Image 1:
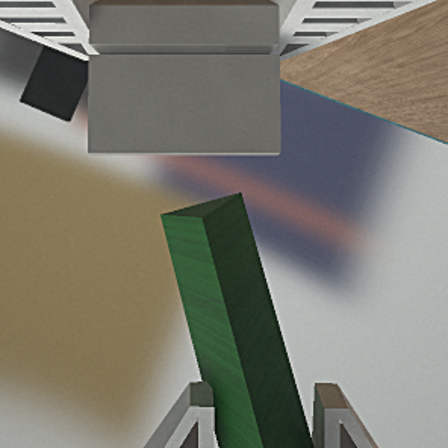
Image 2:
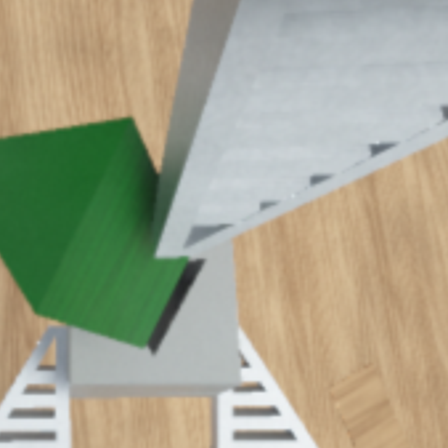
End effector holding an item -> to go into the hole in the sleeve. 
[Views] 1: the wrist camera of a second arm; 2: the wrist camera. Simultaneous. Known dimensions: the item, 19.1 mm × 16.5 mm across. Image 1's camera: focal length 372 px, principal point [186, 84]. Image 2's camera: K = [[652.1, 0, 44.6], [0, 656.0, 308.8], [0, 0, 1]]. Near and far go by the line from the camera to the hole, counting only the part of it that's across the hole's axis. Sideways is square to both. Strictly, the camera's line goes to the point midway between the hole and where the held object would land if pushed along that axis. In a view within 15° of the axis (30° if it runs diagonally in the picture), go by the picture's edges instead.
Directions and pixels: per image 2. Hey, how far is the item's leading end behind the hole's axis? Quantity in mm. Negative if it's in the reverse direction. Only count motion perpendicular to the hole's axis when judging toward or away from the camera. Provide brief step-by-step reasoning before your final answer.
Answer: Image 2: leading end at [140, 286], hole at [151, 291]
Image 1: leading end at [201, 207], hole at [184, 143]
Let g be the gap along the axis, d the offset away from image 2's camera, and s the offset to the right in image 2
s ≈ -2.2 mm
In image 2 it looks 0.0 mm out along the axis: 0.27 g + 0.96 d + 0.03 s = 0.0
In image 1 it looks 13.4 mm out along the axis: 0.99 g - 0.1 d + 0.04 s = 13.4
Solving: g = 13.3 mm, d = -3.7 mm
So: -3.7

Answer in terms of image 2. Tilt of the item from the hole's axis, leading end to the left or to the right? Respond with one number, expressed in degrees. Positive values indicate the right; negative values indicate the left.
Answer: 11

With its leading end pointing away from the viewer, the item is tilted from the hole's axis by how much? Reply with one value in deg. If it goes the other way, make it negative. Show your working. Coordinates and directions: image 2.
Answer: Leading end at [140, 286]
50 mm back along its center line: [61, 219]
If it were straight, that would be at [188, 160]
The difference has a component of 93.6 px toward the viewer
At about 9.14 px/mm, that's 93.6 / 9.14 = 10.2 mm
Its back end leans asin(10.2 / 50) = 12° that way, so its leading end points away from the viewer
So: 12
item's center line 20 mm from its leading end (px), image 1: [227, 305]
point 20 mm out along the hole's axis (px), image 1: [184, 235]
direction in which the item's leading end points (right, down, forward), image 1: [-0.26, -0.95, 0.15]
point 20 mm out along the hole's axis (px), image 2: [165, 261]
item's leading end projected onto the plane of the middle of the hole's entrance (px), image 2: [133, 304]
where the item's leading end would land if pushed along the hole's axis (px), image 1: [200, 144]

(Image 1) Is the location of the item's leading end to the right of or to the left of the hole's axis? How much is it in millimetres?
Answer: 3.6 mm right
